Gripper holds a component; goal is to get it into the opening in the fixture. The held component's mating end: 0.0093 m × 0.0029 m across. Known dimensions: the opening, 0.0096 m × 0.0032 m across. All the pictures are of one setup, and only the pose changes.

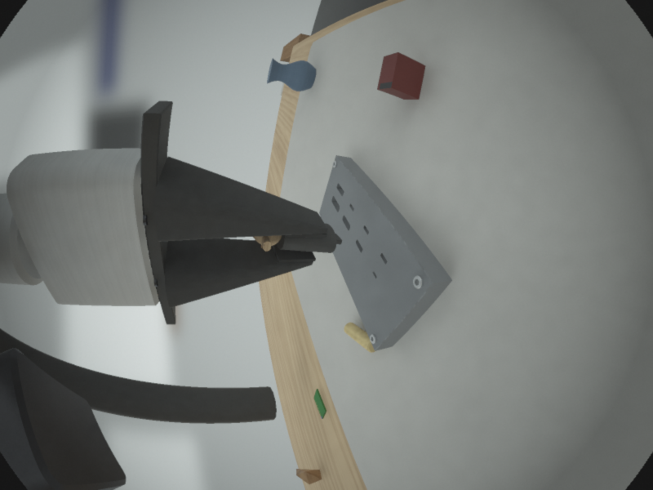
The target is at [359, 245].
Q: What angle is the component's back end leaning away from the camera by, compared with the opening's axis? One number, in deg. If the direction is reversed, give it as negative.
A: -4.3
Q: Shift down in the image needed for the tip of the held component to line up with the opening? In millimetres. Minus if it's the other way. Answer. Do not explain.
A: 4

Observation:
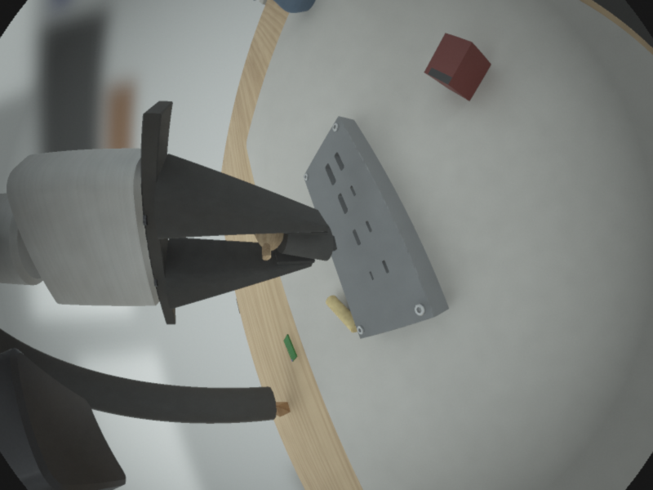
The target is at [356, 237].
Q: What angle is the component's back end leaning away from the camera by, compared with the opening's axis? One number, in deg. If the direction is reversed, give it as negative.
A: -6.5
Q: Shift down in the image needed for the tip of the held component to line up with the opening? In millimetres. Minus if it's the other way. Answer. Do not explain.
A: -2
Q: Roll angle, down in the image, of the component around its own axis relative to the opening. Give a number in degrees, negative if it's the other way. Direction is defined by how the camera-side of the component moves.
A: -1.8

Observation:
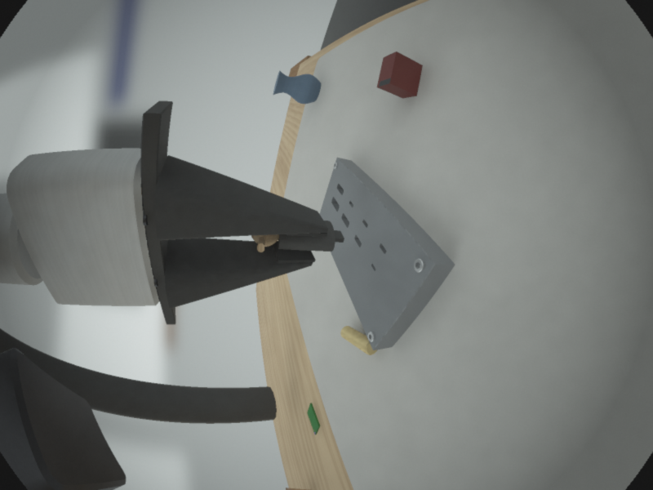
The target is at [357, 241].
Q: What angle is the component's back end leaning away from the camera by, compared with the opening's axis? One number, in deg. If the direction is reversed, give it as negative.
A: 6.9
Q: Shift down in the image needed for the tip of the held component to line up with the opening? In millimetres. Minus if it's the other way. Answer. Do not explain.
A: 2
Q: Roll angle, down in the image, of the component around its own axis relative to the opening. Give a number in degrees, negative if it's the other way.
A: -5.7

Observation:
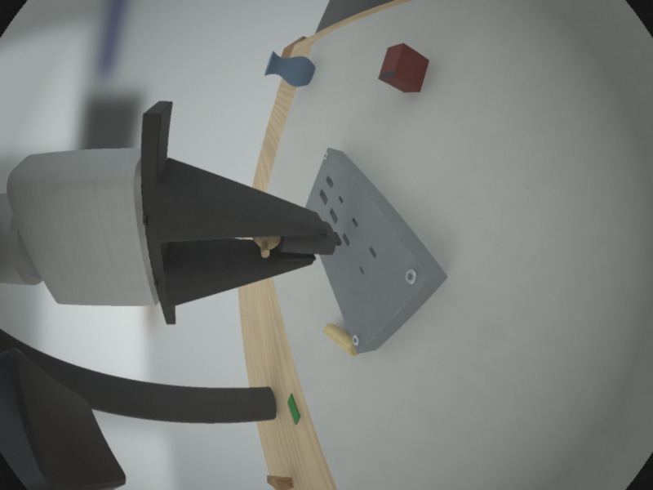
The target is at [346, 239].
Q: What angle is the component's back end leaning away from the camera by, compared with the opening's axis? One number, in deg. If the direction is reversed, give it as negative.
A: 0.0
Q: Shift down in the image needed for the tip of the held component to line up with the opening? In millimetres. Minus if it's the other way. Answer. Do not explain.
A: 0

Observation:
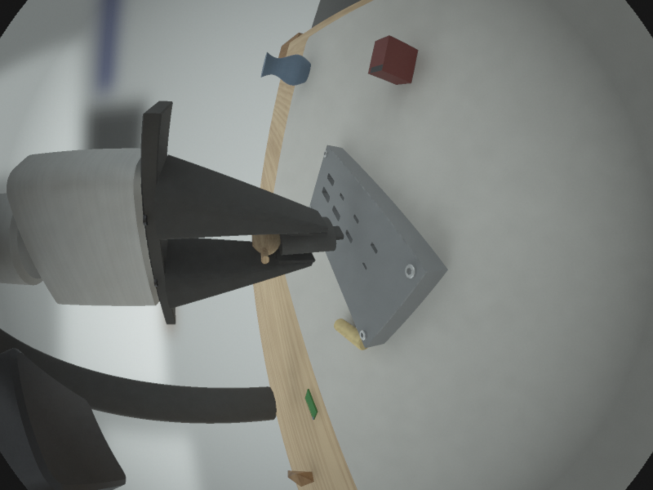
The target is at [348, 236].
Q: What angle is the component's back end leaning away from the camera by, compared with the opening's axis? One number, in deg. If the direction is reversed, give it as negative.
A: 3.6
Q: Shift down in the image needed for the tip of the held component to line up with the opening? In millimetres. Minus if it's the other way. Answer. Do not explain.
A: 2
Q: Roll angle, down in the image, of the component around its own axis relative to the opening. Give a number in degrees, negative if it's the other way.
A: 0.0

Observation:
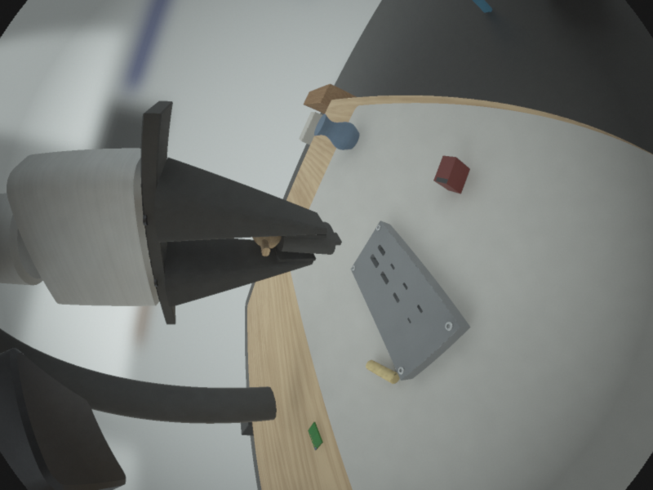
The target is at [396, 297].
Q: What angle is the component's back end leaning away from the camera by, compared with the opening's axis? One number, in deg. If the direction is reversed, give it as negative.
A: -1.8
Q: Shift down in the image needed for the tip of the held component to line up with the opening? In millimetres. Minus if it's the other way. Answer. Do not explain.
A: 28

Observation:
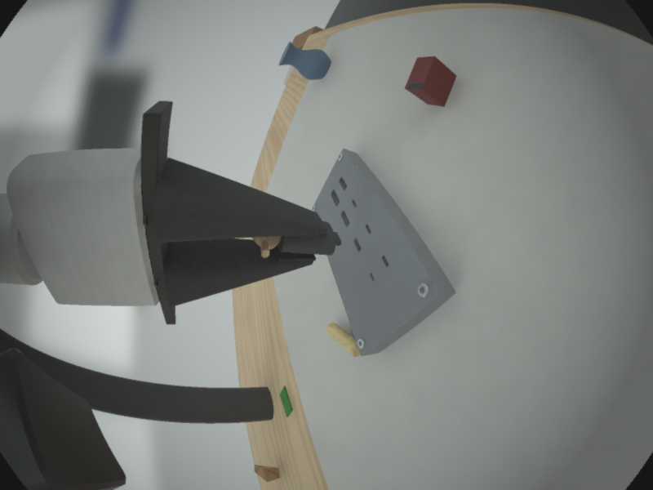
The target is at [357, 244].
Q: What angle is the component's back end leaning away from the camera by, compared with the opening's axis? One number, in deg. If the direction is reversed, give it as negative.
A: 1.7
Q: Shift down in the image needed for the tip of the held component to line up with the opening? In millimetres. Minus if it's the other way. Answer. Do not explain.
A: 1
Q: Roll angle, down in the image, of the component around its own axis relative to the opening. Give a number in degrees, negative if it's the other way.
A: -3.8

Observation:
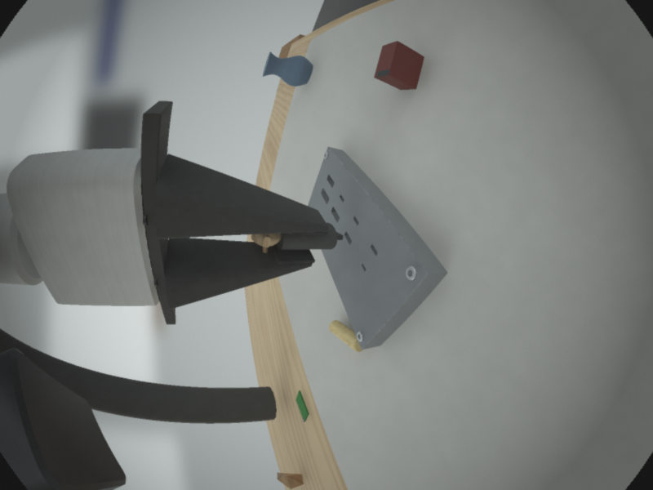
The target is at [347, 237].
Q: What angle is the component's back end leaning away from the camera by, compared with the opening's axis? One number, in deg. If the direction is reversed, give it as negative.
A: 1.6
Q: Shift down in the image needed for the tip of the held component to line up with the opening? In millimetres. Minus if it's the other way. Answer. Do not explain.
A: 1
